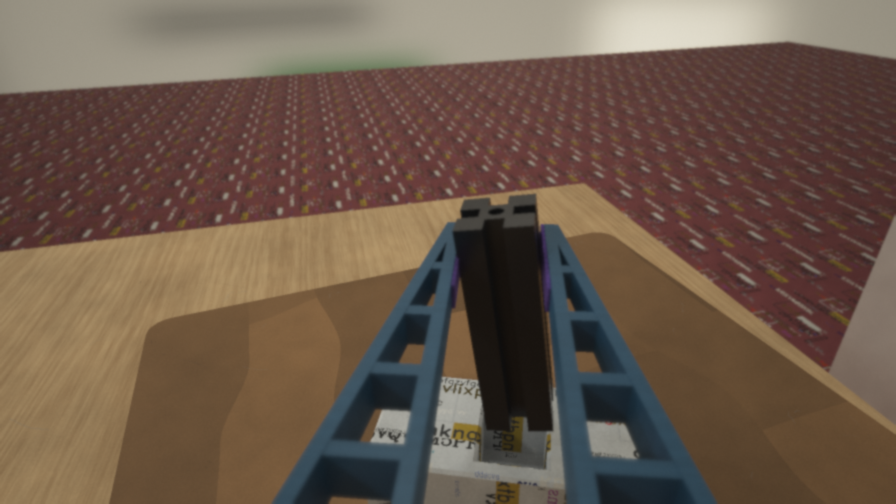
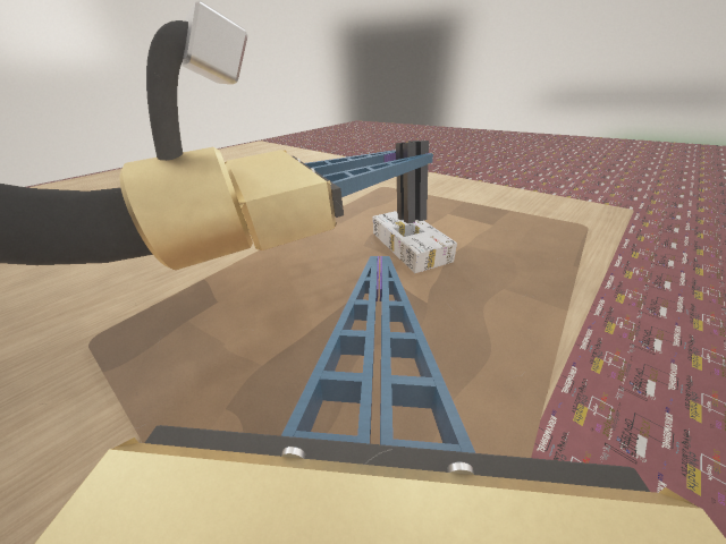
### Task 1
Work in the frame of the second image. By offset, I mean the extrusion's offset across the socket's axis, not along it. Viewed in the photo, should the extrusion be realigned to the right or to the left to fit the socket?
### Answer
Left
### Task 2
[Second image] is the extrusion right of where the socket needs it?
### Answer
yes
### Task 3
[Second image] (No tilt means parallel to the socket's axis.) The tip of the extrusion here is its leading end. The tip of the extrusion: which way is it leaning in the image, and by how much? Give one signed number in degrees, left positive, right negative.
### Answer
-4°
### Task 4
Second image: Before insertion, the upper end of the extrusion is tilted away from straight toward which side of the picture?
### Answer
Left
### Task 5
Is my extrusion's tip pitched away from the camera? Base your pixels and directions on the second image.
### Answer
No.
